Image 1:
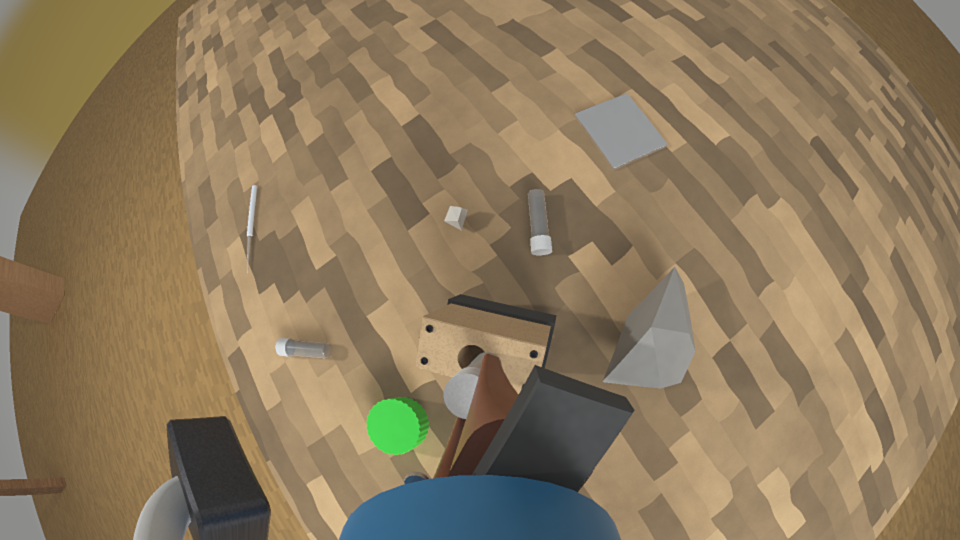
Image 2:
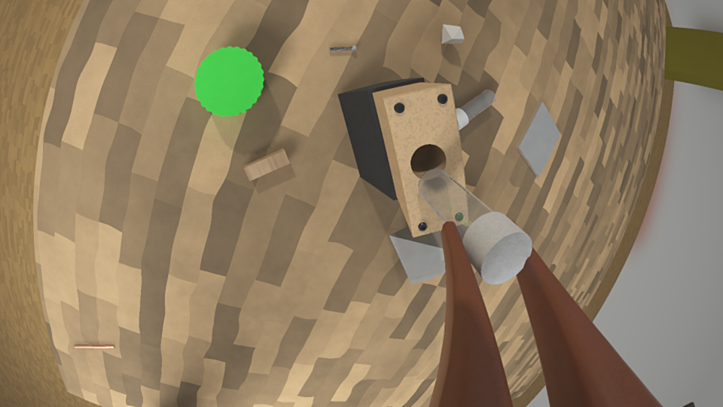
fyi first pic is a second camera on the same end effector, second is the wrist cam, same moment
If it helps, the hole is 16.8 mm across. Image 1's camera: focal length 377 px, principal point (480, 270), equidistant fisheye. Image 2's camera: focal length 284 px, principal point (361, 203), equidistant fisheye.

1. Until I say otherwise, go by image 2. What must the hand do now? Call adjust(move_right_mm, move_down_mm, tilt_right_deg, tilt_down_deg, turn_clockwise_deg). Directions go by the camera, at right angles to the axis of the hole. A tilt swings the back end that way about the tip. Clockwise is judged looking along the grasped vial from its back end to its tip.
adjust(-2.1, -9.1, -7, -1, 0)
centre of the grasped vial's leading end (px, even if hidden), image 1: (487, 365)
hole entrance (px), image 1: (472, 359)
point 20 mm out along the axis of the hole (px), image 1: (462, 370)
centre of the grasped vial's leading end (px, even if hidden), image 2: (433, 183)
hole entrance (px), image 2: (428, 162)
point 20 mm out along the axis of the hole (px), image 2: (442, 177)
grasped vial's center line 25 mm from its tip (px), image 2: (458, 208)
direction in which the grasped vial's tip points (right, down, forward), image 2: [-0.17, -0.43, 0.89]
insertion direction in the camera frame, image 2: [-0.05, -0.42, 0.91]
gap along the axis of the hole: 3.0 mm
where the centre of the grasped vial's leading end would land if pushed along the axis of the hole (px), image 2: (431, 181)
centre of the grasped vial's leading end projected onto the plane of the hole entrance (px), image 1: (489, 364)
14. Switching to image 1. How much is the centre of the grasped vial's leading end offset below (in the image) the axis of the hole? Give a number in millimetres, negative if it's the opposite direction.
2.0
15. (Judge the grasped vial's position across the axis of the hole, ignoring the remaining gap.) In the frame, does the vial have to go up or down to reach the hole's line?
It has to go up in the frame.
